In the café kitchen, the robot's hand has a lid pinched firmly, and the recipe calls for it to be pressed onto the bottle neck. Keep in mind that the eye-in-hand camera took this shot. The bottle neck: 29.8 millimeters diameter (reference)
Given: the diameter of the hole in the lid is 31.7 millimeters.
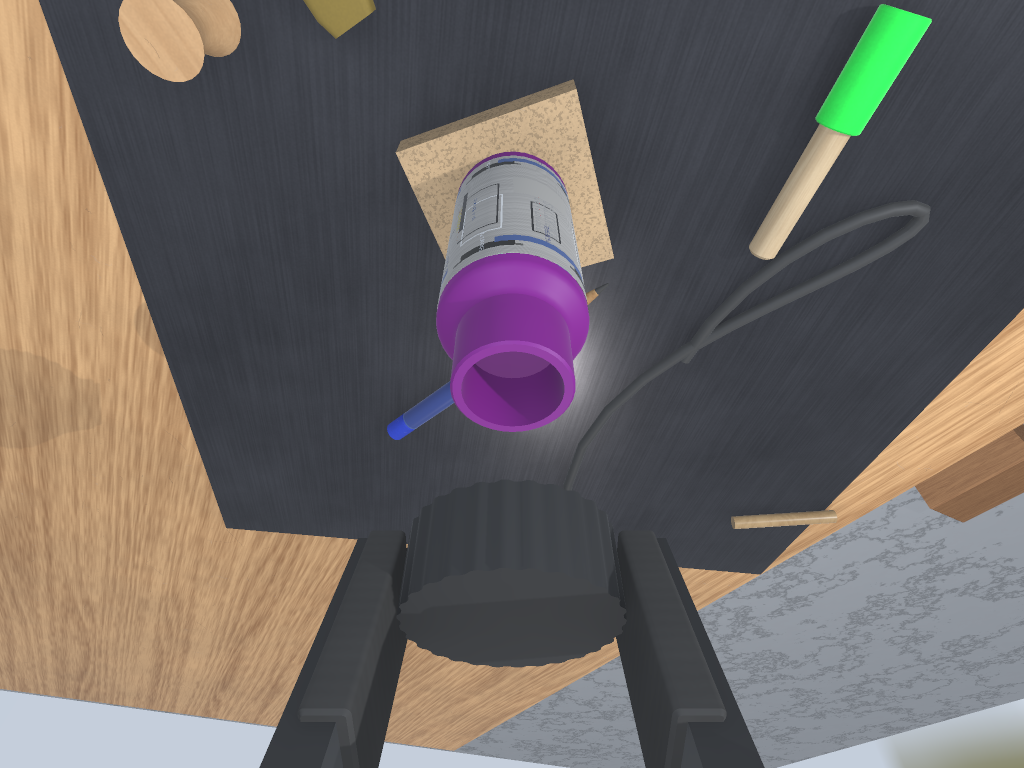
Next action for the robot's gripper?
Shift the lid 0.8 mm away from the viewer. Then slide it straight on.
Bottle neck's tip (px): (512, 391)
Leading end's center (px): (511, 541)
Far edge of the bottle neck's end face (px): (512, 431)
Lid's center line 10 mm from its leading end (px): (511, 594)
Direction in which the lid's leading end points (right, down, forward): [0.00, -0.68, 0.73]
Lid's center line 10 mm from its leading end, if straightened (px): (511, 595)
